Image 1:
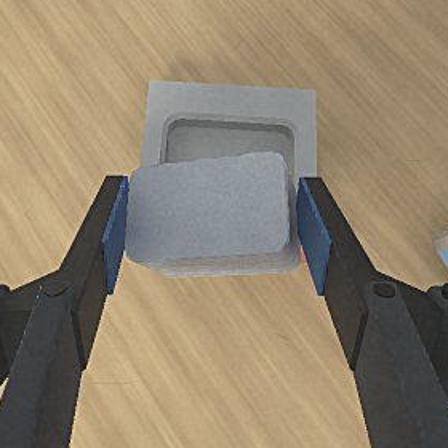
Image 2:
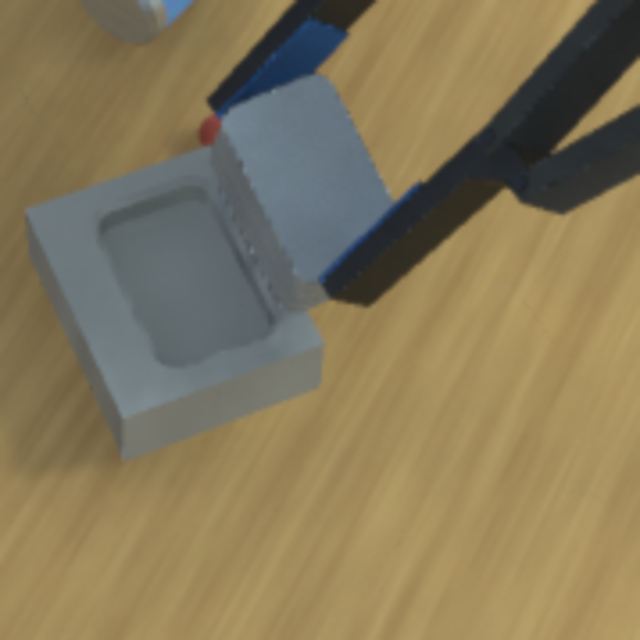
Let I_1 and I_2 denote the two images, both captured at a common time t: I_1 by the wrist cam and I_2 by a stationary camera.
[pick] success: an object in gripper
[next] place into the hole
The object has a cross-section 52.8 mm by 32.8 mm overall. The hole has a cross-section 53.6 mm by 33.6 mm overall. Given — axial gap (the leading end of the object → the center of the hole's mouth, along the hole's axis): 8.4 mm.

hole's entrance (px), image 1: [230, 156]
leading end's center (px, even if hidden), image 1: [227, 231]
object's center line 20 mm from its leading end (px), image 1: [212, 216]
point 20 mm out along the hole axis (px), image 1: [233, 135]
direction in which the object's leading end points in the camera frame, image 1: [0.30, 0.32, 0.90]
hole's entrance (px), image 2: [184, 269]
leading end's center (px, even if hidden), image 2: [297, 211]
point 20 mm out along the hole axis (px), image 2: [184, 229]
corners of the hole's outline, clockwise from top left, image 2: [91, 214], [202, 175], [280, 325], [166, 367]
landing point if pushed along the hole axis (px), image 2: [295, 228]
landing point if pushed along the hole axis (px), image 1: [226, 236]

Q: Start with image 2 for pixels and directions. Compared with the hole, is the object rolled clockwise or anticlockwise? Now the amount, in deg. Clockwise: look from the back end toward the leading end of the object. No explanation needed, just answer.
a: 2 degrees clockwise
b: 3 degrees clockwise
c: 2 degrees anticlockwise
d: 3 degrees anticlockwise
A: d

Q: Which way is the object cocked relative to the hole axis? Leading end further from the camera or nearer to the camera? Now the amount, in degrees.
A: 17 degrees further

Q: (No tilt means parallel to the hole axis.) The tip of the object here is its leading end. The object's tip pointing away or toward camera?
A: away

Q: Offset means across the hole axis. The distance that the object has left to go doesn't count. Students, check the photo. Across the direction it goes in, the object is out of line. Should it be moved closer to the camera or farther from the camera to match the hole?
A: Closer

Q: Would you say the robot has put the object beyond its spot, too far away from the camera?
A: Yes

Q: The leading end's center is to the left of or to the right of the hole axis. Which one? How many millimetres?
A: 30.3 mm right

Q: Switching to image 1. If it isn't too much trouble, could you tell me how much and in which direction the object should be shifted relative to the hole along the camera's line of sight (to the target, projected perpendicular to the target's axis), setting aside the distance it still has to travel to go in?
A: 33.3 mm away from the camera

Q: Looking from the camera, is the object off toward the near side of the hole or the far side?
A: Near side
